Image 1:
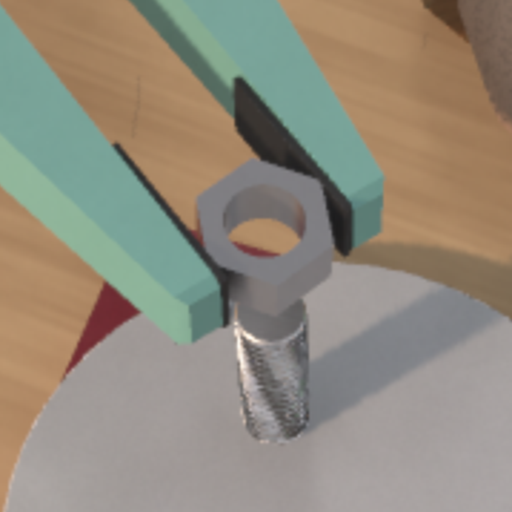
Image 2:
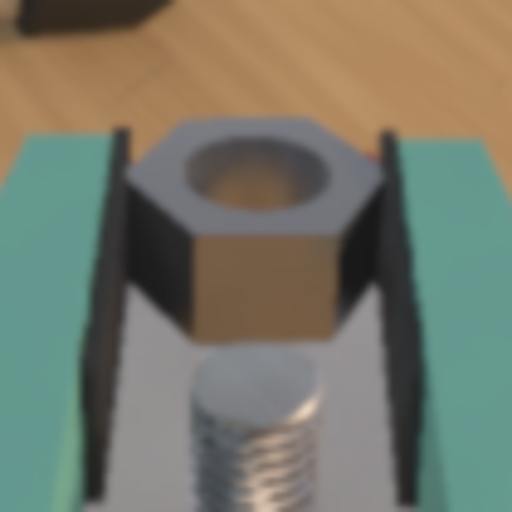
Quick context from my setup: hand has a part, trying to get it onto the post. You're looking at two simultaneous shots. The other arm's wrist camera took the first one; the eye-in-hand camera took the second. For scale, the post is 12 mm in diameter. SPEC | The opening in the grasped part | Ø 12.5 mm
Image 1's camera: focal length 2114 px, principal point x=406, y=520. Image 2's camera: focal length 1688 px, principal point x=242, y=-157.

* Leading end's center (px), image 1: x=263, y=253
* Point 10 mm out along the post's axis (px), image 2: x=261, y=289
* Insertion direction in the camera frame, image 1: [-0.03, 0.44, 0.90]
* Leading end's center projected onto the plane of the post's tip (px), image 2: x=247, y=399
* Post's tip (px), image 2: x=257, y=380
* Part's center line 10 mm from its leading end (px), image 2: x=256, y=174
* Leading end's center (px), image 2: x=252, y=278
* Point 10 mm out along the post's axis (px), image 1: x=268, y=278
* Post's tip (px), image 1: x=270, y=312
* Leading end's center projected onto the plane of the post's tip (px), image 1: x=265, y=298
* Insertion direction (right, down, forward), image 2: [-0.03, 0.92, 0.40]
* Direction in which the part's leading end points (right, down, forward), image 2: [-0.03, 0.95, 0.31]

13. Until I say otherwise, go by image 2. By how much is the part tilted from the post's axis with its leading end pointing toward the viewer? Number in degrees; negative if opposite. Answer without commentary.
+5

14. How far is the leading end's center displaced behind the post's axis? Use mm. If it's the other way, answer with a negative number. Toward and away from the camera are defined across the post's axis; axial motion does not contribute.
-2.5

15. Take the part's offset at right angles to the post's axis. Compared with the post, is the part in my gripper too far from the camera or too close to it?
It's too close to the camera.

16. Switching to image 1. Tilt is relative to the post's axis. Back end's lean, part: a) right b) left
a

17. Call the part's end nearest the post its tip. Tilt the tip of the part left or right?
Right

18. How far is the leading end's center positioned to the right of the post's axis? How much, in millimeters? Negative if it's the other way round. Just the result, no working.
-0.6
